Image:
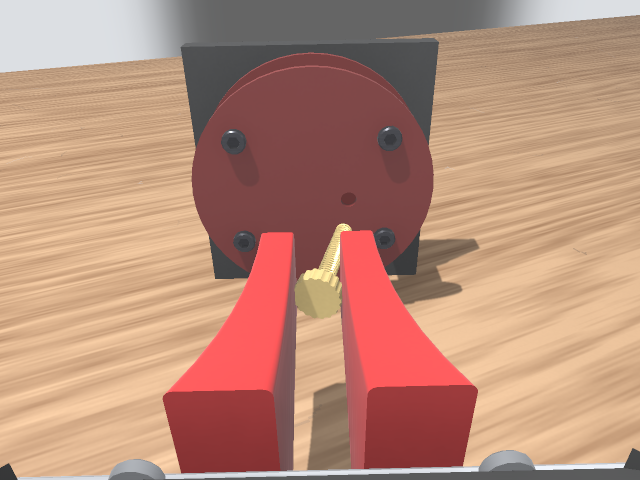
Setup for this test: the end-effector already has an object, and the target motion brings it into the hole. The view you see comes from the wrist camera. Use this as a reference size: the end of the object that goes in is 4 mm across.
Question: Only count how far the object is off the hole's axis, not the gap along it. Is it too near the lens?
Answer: Yes
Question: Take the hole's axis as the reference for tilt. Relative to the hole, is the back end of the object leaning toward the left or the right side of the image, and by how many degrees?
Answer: Toward the left side, 14 degrees
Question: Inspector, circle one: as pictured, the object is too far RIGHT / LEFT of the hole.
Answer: Left
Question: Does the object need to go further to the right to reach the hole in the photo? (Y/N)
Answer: Y
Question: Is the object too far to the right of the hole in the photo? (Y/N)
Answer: N
